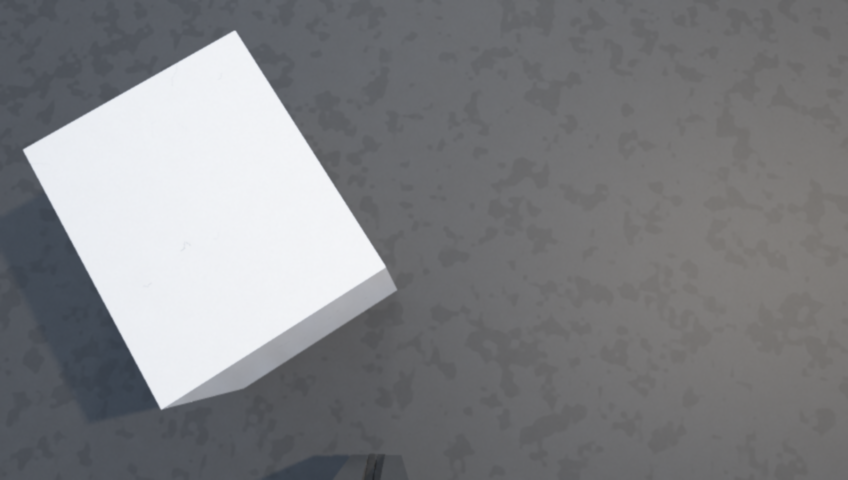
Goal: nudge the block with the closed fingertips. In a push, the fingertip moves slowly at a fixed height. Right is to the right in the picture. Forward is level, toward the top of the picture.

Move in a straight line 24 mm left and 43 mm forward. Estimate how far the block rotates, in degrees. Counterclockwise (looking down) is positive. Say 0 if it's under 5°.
0

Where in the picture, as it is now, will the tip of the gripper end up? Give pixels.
[279, 276]

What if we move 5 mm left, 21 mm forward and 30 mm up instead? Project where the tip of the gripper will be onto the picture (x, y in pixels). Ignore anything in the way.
[336, 387]
